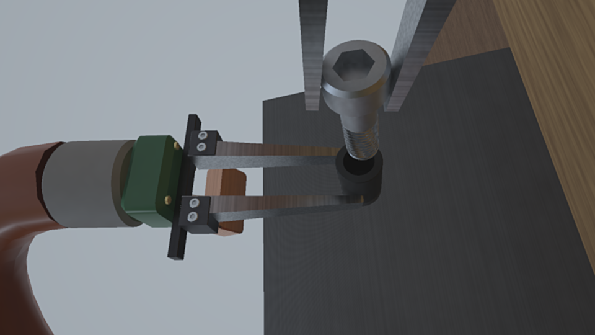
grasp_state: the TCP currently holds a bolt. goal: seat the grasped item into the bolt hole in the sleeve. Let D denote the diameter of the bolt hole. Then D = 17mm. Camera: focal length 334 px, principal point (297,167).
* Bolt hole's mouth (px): (358,160)
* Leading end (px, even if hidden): (362,146)
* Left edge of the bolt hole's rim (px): (343,162)
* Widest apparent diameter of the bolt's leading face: 30 px
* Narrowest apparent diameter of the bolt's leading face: 26 px
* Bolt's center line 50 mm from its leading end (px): (355,84)
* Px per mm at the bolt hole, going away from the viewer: 1.7
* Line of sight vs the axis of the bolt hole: 24.5 deg
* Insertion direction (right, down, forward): [0.20, 0.40, 0.90]
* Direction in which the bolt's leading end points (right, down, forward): [0.22, 0.39, 0.89]
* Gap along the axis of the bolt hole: 15.6 mm
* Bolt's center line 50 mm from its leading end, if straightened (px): (358,84)
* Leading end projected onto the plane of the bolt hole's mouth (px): (363,159)
